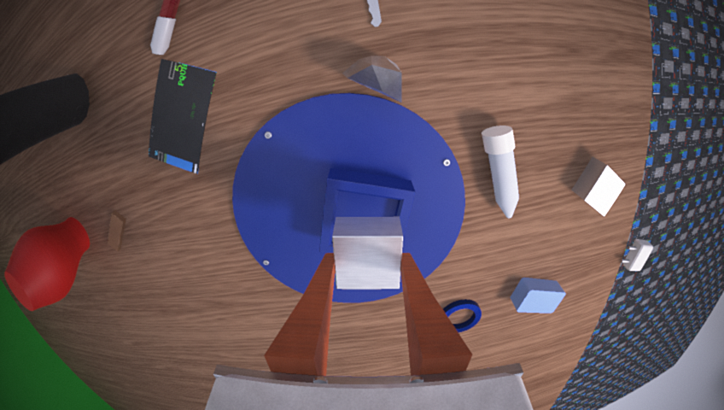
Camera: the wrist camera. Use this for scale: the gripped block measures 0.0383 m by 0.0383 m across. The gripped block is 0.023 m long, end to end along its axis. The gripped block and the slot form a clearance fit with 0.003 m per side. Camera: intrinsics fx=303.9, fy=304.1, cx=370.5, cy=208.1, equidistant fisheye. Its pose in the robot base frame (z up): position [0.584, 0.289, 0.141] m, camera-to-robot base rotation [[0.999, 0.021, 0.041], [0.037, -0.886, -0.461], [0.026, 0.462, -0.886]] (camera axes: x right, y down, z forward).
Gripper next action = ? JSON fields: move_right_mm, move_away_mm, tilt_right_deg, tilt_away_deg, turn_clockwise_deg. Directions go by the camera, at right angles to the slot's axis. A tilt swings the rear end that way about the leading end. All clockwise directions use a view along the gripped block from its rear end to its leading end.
{"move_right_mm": -1.8, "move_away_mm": 4.3, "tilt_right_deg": 1, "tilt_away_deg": 0, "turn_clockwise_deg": 10}

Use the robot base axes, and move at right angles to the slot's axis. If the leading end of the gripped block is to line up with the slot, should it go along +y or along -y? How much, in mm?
-y, 4.4 mm

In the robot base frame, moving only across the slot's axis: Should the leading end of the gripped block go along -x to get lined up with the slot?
Yes

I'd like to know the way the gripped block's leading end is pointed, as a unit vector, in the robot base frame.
[0.02, -0.01, -1.00]

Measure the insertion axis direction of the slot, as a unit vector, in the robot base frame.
[0.00, 0.00, -1.00]

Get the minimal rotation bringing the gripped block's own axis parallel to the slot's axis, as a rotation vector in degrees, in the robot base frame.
[0, 1, 0]

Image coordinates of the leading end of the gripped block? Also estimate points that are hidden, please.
[367, 242]

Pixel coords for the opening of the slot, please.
[364, 223]

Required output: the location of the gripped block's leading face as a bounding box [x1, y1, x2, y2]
[336, 217, 398, 266]

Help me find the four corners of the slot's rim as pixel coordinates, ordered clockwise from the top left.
[338, 192], [400, 201], [388, 251], [331, 244]

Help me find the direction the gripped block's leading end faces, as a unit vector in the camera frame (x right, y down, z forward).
[-0.01, -0.46, 0.89]

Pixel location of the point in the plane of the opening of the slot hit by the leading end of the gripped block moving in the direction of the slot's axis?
[366, 218]

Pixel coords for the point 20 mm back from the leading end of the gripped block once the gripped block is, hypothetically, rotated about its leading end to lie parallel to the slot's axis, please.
[368, 262]
